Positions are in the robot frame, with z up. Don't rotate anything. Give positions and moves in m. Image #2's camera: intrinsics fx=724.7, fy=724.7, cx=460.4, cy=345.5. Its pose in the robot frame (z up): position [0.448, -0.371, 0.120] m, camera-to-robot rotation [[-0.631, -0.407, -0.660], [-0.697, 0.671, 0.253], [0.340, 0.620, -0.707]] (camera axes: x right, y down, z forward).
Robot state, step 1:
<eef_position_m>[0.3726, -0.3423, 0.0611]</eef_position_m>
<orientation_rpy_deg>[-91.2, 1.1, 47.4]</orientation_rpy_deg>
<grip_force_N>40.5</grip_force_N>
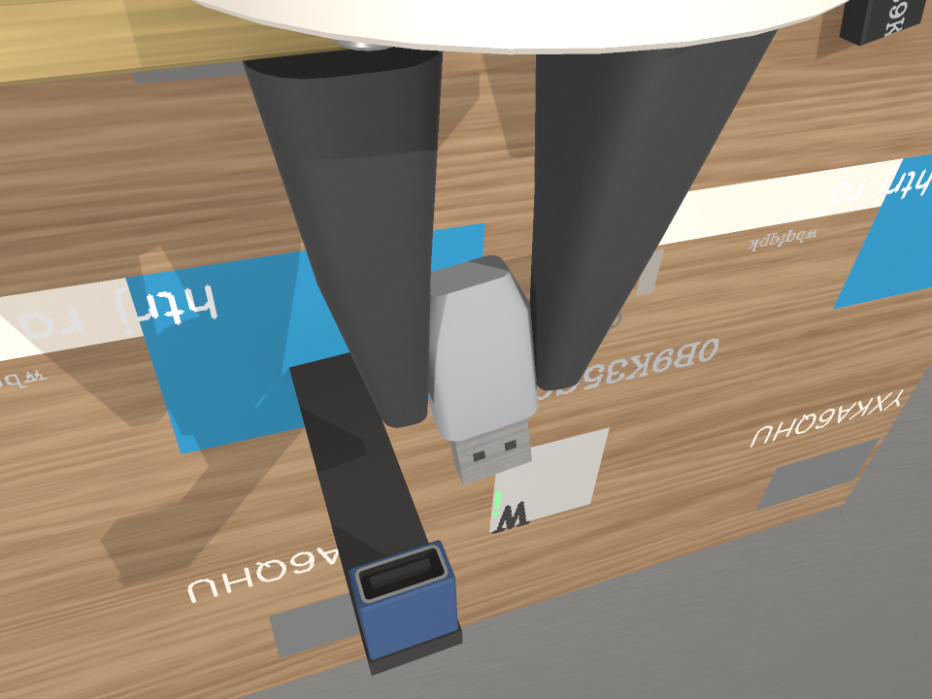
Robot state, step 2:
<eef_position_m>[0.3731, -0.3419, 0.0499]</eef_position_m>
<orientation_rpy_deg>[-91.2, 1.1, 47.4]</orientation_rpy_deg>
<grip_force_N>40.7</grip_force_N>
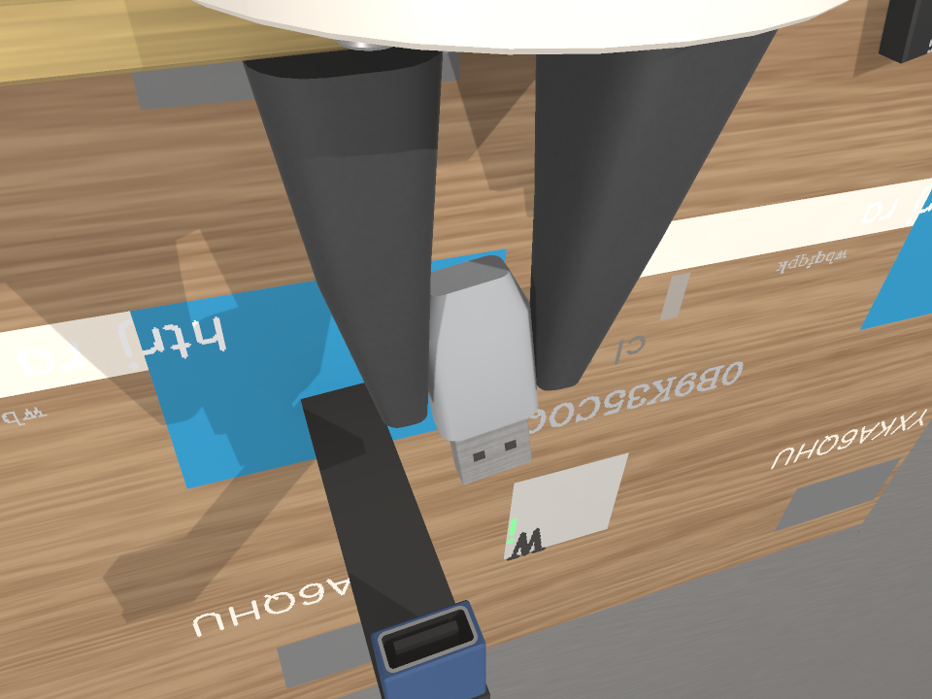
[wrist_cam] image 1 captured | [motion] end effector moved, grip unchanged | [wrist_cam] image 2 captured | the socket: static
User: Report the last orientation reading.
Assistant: [-91.2, 1.1, 47.4]

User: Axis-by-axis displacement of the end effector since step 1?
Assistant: [0.0005, 0.0004, -0.0112]
